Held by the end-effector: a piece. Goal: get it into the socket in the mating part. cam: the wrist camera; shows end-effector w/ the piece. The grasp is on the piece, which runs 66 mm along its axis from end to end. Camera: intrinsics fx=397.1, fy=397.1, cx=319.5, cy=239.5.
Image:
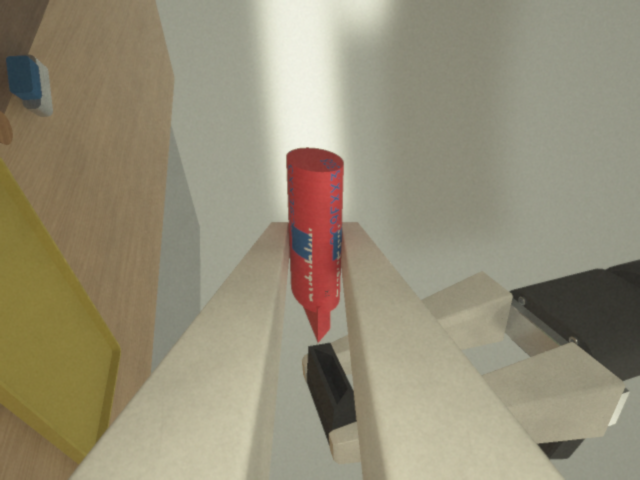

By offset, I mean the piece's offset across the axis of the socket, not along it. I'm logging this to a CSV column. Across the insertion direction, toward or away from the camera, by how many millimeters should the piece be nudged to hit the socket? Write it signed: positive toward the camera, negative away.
0.9

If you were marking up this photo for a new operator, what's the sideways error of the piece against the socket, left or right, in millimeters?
Left, 8.9 mm

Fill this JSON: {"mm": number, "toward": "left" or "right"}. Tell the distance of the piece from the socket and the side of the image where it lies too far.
{"mm": 8.9, "toward": "left"}

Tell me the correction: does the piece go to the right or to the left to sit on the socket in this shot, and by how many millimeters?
To the right, 8.9 millimeters

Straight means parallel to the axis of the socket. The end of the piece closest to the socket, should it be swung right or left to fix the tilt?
It should be swung left.

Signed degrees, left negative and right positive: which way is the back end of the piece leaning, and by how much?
-2.8°
